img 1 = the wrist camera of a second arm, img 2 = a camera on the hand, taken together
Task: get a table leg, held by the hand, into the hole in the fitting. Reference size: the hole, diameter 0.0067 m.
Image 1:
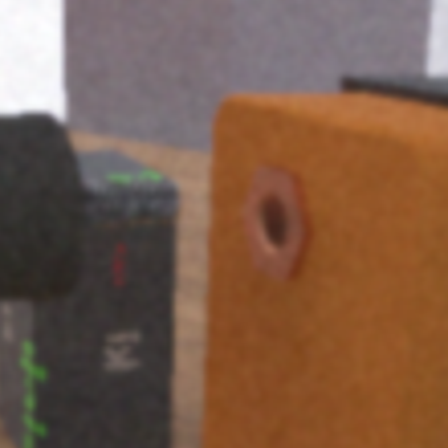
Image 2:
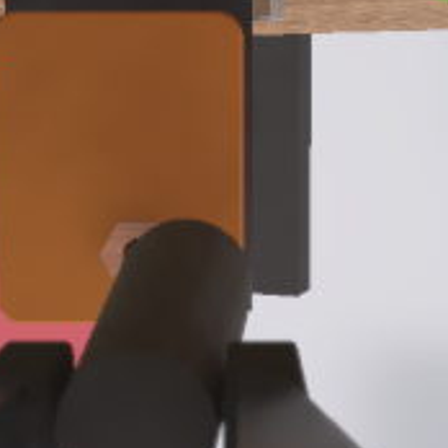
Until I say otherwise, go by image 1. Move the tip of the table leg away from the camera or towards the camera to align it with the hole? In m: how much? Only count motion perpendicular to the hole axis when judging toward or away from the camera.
towards, 0.0107 m
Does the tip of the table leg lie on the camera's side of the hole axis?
no
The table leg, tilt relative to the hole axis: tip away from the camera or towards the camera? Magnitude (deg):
0°
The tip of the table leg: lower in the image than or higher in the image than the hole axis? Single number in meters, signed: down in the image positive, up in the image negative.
-0.0036
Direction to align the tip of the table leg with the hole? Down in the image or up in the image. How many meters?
down, 0.0036 m
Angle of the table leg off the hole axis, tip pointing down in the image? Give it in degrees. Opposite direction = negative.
0
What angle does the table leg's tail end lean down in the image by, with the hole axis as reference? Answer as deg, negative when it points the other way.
0
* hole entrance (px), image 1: (271, 222)
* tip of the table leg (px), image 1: (172, 200)
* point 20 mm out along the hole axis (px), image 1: (129, 231)
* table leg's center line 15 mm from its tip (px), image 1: (65, 205)
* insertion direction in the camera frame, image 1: [0.85, -0.12, 0.51]
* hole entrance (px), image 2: (138, 255)
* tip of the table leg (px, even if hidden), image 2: (191, 269)
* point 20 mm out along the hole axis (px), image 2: (126, 272)
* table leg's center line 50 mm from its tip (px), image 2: (171, 328)
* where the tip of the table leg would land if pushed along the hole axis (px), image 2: (193, 261)
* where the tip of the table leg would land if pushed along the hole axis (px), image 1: (230, 197)
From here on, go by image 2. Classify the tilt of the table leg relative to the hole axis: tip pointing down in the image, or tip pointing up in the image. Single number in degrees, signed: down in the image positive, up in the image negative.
0
